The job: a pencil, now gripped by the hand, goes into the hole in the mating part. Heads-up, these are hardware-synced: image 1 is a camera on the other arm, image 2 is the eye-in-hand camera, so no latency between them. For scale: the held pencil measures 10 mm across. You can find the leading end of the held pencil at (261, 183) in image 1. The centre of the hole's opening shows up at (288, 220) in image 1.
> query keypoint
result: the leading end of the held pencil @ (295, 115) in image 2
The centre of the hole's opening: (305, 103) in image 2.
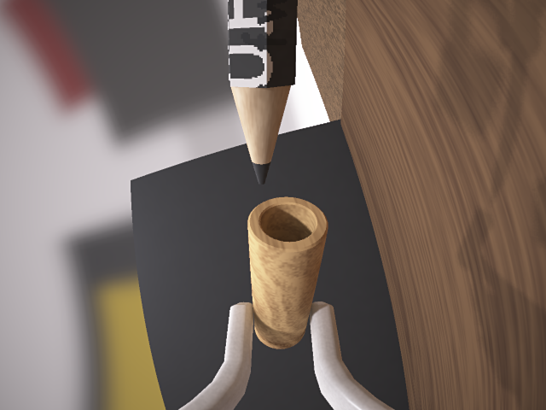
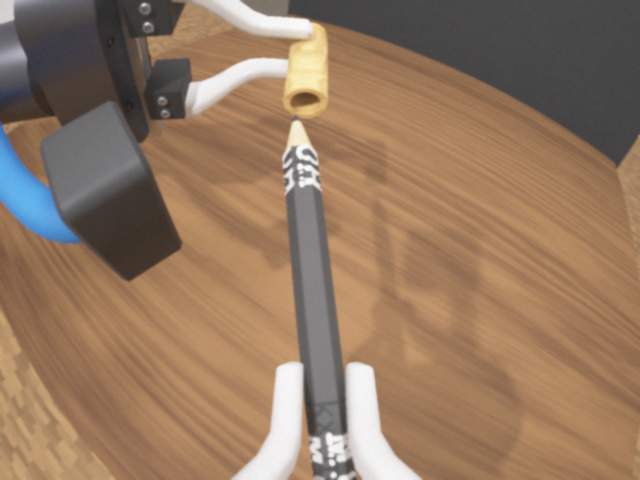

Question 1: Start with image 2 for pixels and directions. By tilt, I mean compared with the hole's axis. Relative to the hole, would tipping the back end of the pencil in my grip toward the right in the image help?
No
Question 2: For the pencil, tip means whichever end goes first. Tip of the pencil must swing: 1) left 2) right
2
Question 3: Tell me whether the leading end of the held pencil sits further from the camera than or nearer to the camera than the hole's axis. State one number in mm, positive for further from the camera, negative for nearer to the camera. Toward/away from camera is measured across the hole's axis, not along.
-5
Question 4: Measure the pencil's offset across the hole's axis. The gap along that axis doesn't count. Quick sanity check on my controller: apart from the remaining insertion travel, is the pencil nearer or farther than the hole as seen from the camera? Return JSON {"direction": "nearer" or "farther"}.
{"direction": "nearer"}
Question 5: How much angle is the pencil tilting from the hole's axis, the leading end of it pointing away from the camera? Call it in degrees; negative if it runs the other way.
0
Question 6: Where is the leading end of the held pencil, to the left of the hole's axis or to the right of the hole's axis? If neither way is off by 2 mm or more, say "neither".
Left
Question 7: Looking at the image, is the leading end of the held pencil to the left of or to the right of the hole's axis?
Left
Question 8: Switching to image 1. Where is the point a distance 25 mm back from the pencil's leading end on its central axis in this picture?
(260, 19)
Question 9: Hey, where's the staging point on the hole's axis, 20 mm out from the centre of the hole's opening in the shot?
(294, 124)
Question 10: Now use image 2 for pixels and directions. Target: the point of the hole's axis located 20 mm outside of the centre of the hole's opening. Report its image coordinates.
(303, 146)
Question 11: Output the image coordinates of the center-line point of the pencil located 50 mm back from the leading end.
(310, 263)
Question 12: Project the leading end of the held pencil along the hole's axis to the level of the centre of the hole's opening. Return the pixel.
(297, 92)
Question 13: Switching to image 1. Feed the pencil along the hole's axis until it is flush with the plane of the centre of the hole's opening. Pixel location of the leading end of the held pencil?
(262, 232)
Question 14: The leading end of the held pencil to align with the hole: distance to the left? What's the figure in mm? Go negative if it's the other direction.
-5
